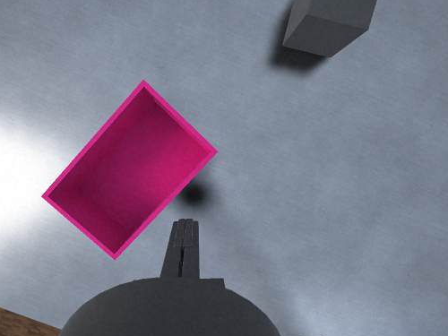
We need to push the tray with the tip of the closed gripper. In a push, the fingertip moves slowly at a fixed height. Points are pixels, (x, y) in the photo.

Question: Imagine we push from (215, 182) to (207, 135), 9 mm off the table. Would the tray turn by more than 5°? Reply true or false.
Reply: true
